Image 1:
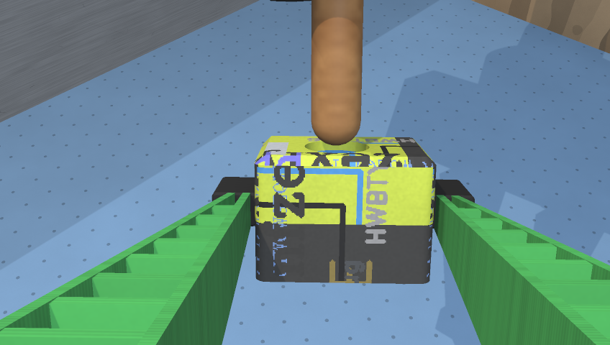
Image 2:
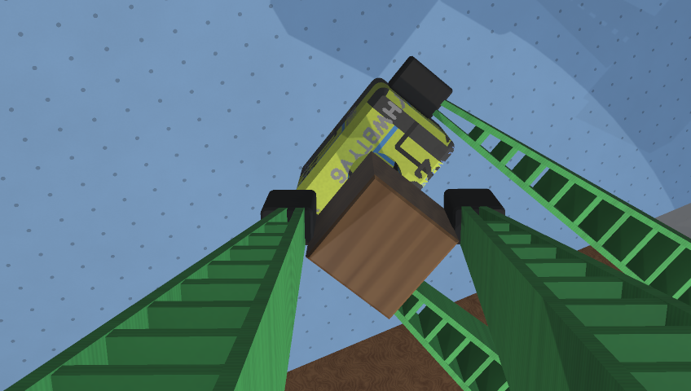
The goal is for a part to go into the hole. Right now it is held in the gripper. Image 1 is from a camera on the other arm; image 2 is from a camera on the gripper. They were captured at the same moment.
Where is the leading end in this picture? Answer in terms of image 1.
(335, 144)
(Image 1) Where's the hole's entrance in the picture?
(336, 146)
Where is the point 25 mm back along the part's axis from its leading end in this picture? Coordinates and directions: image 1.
(337, 27)
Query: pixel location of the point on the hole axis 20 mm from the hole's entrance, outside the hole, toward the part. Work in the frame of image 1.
(338, 53)
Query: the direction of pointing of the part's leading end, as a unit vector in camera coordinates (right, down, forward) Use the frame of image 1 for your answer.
[0.00, 0.97, 0.23]
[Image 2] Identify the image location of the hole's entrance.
(374, 179)
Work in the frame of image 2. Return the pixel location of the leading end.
(373, 179)
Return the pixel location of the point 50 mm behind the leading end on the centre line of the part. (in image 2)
(381, 244)
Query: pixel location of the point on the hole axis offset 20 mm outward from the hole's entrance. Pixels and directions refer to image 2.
(378, 200)
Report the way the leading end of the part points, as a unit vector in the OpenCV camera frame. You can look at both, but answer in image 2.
[0.00, -0.26, 0.97]
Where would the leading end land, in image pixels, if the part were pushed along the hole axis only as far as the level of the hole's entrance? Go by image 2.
(373, 179)
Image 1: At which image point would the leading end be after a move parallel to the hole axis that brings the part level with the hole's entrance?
(335, 146)
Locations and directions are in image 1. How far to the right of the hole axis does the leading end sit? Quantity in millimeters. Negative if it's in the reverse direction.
-0.3
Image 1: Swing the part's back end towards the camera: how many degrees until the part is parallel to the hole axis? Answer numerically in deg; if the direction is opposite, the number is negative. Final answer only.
0.3
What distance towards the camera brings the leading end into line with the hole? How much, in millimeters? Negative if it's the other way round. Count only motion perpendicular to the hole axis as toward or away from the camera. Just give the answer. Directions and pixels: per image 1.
0.3
